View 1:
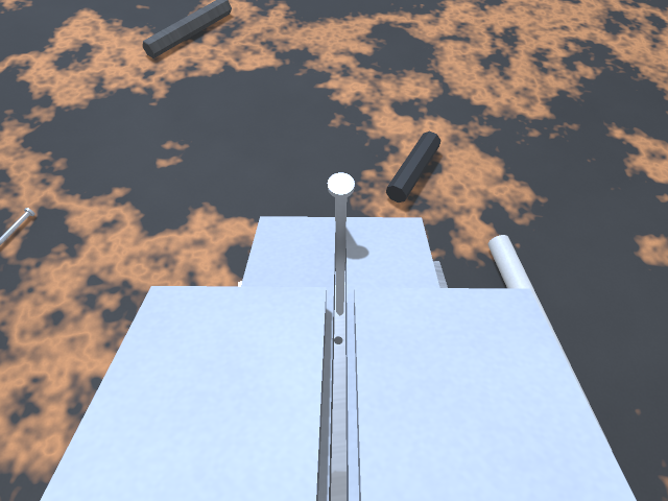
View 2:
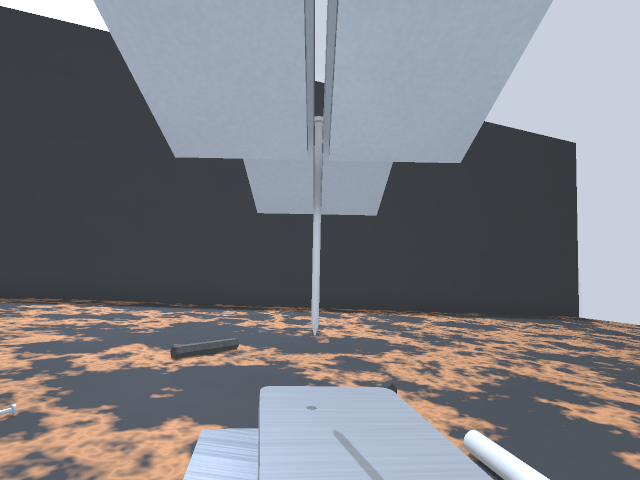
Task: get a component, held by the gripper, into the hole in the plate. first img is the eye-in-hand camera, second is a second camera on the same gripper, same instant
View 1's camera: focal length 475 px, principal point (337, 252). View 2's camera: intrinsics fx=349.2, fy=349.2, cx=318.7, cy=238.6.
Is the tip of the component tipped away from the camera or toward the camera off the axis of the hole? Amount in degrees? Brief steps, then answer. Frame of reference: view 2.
If it were straight, the component would be seen about 81° from end-on
It's seen about 76° from end-on
Its top leans 81 - 76 = 5° toward the camera, so its tip points away from the camera
Final answer: Away, 5 degrees
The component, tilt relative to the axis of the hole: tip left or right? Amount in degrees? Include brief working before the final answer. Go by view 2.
Tip at (314, 335)
50 mm back along its center line: (318, 140)
If it were straight, that would be at (326, 145)
The difference has a component of 8.1 px left
At about 3.79 px/mm, that's 8.1 / 3.79 = 2.1 mm
Its top leans asin(2.1 / 50) = 2° that way, so its tip points right
Final answer: Right, 2 degrees
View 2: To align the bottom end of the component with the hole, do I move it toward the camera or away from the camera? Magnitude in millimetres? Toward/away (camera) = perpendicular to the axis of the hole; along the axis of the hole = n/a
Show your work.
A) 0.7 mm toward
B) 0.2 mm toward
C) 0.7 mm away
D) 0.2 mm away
View 2: tip at (314, 335), hole at (311, 407)
View 1: tip at (340, 315), hole at (338, 340)
Let g be the gap along the axis, d the offset away from view 2's camera, and s the offset to the right in view 2
s ≈ -0.3 mm
In view 2 it looks 16.5 mm out along the axis: 0.94 g + 0.34 d = 16.5
In view 1 it looks 6.3 mm out along the axis: 0.39 g + 0.92 d + 0.08 s = 6.3
Solving: g = 17.8 mm, d = -0.7 mm
Final answer: C
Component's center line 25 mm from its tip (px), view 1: (340, 271)
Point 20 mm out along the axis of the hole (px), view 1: (341, 309)
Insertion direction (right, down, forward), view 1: [-0.04, 0.55, 0.83]
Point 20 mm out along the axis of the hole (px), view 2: (316, 326)
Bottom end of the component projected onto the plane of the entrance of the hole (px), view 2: (310, 408)
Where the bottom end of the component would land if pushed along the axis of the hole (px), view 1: (337, 342)
